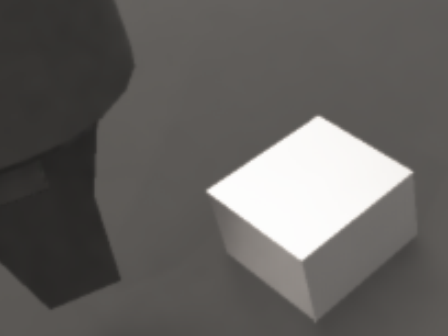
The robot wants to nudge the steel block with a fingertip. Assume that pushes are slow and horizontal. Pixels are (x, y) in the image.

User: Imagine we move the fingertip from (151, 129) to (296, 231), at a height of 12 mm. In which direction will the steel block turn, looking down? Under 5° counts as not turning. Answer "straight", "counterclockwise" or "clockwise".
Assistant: counterclockwise

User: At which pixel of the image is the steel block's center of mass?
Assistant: (317, 213)

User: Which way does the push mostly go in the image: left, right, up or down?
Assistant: right
